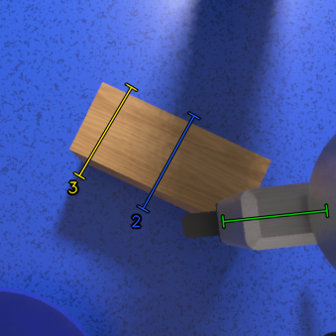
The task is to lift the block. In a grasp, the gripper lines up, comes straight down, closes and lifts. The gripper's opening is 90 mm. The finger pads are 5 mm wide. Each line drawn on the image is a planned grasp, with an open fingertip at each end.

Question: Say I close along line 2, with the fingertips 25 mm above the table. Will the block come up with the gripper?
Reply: Yes.
